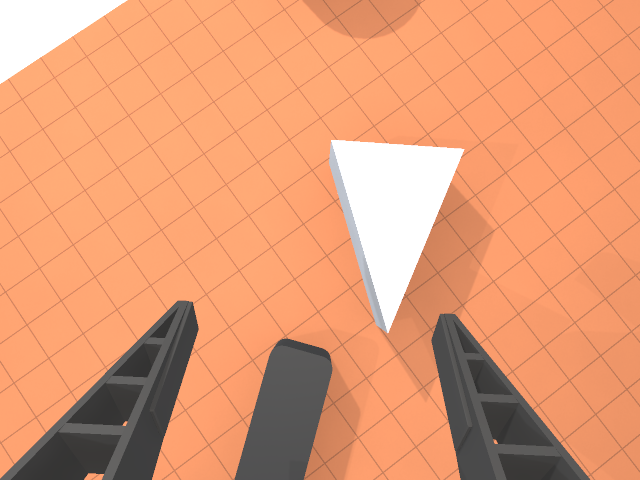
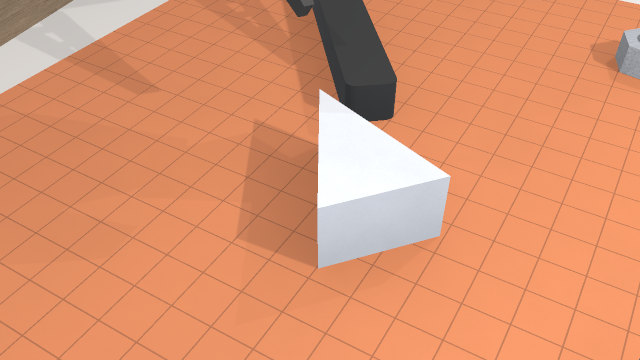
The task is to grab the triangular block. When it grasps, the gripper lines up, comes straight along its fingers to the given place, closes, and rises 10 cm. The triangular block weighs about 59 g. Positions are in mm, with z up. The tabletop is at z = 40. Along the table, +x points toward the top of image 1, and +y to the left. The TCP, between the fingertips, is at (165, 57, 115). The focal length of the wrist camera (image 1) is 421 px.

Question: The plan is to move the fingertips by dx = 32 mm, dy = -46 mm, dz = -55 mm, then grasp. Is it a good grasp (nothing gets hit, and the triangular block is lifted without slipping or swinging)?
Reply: Yes.
